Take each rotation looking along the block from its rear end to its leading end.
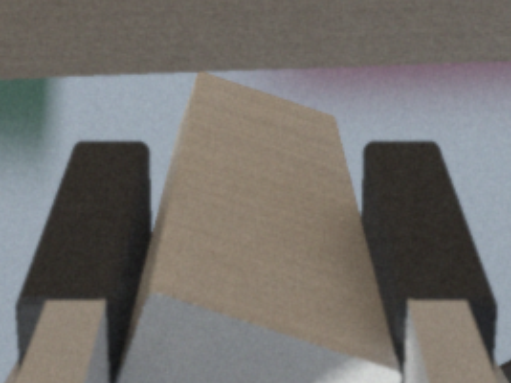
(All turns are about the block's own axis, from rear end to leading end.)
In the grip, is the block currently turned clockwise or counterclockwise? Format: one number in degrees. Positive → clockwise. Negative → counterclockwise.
19
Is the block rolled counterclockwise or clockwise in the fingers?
clockwise
